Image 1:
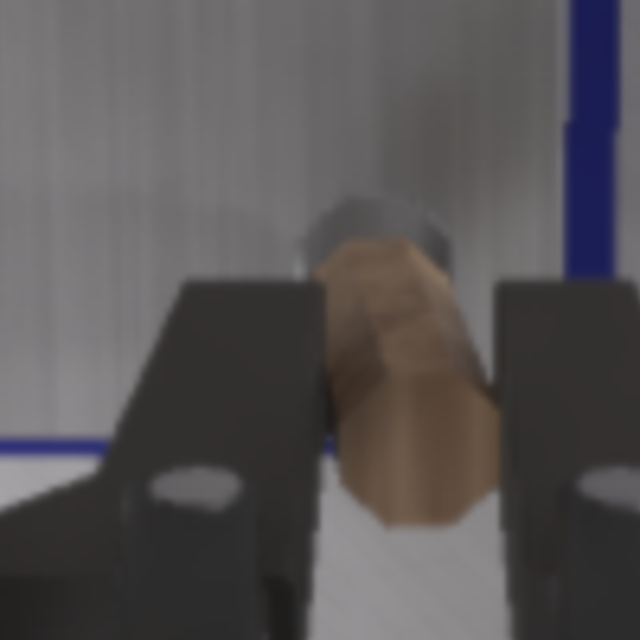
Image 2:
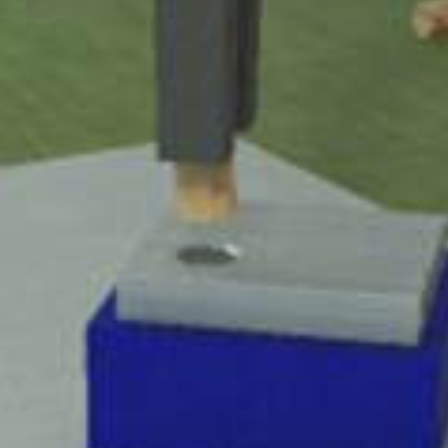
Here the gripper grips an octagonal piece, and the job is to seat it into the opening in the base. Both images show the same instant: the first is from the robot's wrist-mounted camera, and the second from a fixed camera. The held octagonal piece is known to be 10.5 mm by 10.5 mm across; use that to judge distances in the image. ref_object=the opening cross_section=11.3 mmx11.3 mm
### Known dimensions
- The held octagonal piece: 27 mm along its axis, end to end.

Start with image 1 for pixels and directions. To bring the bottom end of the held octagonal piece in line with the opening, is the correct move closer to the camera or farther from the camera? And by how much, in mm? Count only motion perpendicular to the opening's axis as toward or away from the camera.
0 mm
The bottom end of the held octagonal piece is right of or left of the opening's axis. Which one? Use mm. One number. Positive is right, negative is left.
0
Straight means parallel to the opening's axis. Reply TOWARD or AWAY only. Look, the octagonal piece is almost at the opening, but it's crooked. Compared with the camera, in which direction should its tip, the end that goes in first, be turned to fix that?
AWAY
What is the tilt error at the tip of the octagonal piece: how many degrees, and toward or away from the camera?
2° toward the camera
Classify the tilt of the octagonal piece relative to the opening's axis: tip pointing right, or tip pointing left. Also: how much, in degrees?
left, 7°
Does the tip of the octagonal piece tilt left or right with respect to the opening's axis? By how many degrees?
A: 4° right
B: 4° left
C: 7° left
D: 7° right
C
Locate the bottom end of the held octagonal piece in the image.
(375, 307)
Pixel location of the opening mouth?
(376, 271)
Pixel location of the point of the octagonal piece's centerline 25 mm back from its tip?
(419, 442)
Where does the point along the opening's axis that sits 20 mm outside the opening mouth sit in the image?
(373, 358)
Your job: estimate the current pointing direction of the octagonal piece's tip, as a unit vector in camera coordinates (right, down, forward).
[-0.13, -0.23, 0.96]
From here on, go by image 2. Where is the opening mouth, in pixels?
(206, 254)
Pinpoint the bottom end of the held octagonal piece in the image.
(206, 210)
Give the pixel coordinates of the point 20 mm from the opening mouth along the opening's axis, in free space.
(207, 150)
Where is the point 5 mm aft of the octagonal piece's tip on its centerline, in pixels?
(205, 185)
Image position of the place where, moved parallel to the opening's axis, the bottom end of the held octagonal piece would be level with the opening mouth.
(206, 254)
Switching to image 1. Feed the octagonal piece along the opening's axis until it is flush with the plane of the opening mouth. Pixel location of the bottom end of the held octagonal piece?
(376, 271)
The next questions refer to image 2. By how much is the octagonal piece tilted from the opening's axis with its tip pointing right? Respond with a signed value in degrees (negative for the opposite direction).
4
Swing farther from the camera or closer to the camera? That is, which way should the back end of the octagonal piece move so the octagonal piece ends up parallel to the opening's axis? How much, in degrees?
farther, 7°
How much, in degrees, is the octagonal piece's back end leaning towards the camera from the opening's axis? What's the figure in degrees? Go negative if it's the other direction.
7
